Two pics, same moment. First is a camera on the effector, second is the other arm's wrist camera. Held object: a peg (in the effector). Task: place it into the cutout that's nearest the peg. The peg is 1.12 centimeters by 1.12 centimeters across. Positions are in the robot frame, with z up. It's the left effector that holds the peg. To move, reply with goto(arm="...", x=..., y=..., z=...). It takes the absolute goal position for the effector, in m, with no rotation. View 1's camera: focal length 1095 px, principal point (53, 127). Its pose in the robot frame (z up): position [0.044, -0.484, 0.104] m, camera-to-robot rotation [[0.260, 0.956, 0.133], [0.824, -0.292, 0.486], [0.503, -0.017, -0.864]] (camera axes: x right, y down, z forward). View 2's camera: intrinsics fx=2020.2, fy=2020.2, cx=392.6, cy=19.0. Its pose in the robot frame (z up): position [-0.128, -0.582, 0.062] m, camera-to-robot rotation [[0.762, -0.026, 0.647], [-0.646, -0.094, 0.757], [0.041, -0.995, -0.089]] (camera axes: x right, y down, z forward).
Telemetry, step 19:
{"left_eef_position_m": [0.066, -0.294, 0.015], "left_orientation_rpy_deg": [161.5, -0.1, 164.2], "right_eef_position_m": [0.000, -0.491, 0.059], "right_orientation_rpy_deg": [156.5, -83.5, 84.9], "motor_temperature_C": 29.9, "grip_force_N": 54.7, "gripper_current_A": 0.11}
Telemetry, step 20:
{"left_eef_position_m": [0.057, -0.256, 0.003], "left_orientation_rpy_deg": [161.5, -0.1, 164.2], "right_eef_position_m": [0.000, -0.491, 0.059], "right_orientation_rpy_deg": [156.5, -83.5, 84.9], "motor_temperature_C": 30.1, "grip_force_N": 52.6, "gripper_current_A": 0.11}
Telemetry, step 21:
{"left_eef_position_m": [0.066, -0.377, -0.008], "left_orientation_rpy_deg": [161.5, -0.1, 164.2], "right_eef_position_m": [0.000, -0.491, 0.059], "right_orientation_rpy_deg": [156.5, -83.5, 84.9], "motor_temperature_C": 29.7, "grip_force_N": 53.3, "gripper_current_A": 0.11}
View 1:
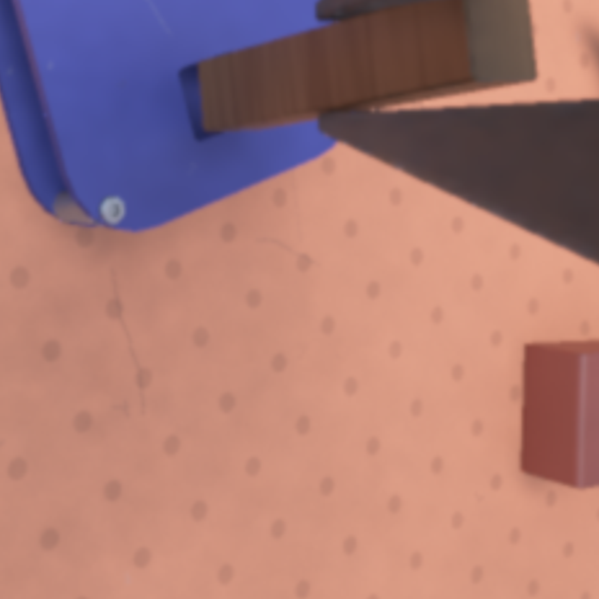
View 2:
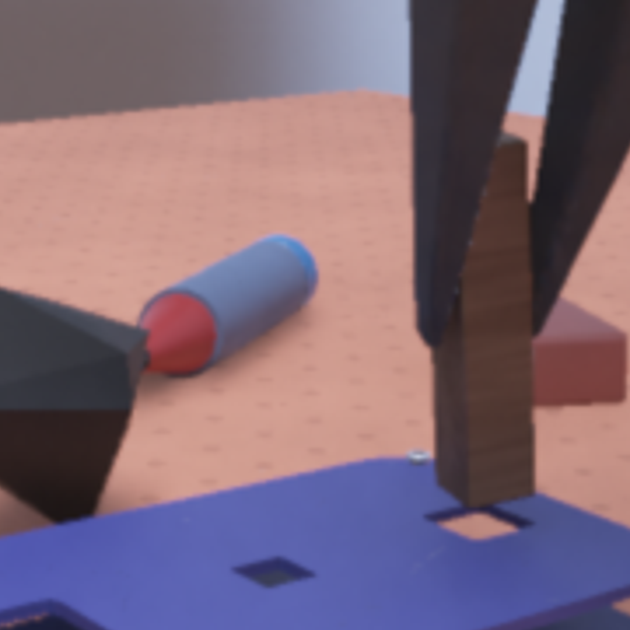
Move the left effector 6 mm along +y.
goto(arm="left", x=0.066, y=-0.371, z=-0.008)
